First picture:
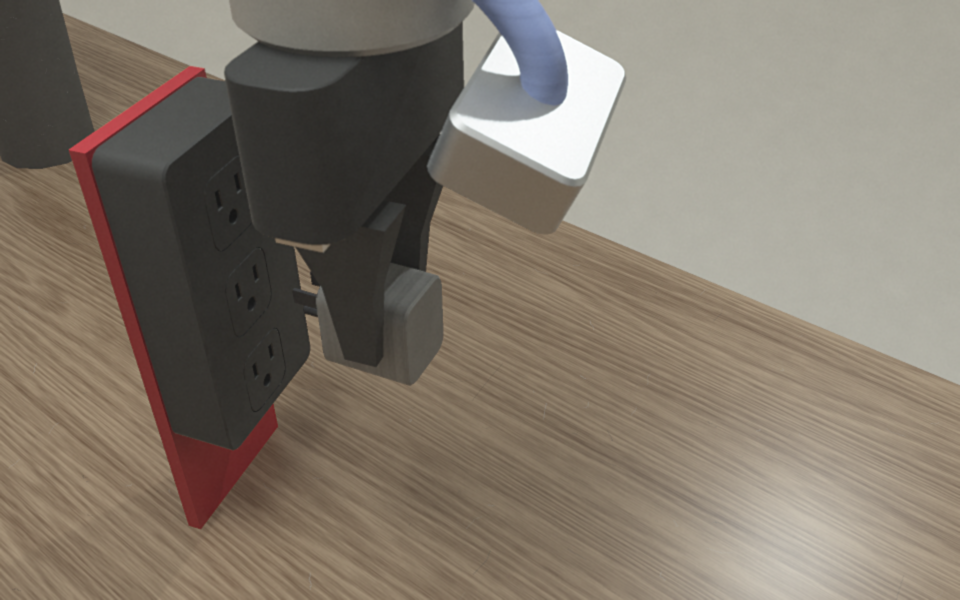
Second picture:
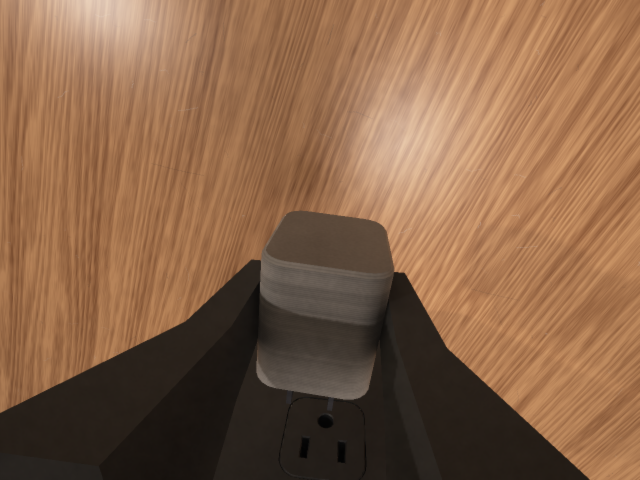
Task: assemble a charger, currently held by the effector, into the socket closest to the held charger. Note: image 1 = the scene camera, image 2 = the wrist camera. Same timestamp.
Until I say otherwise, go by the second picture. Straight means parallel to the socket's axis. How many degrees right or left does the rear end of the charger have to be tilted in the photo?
3° left.
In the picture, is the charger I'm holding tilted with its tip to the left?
Yes
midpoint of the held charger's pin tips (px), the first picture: (304, 296)
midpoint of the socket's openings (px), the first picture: (249, 292)
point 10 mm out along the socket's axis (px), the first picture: (271, 297)
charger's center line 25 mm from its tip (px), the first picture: (359, 312)
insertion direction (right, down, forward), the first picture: [-0.94, -0.21, 0.28]
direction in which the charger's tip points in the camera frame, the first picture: [-0.91, -0.25, 0.32]
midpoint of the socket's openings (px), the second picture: (324, 435)
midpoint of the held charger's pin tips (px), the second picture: (312, 386)
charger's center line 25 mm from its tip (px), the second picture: (320, 325)
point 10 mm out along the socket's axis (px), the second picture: (326, 414)
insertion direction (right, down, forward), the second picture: [-0.05, 0.92, 0.40]
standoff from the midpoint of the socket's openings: 21.7 mm
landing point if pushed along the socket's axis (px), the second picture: (309, 432)
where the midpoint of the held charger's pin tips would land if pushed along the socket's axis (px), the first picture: (256, 284)
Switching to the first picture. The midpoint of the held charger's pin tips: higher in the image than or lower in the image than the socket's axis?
higher
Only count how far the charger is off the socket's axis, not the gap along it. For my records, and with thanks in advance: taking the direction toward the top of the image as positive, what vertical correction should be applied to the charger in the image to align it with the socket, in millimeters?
-3.5 mm
